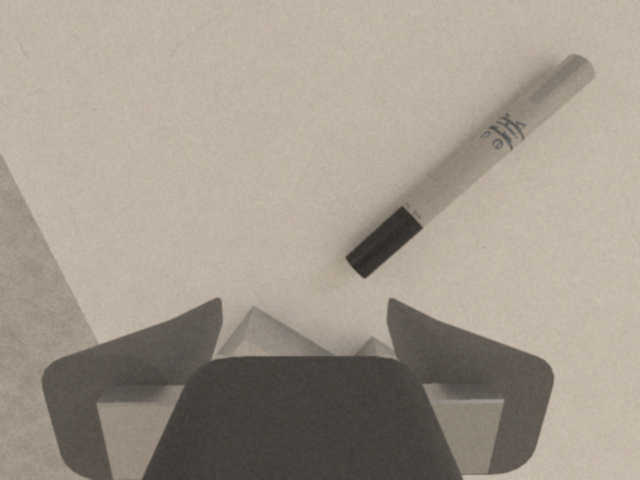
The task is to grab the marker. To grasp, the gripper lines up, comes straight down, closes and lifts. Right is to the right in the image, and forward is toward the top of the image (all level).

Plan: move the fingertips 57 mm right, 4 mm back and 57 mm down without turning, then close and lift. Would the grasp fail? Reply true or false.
true
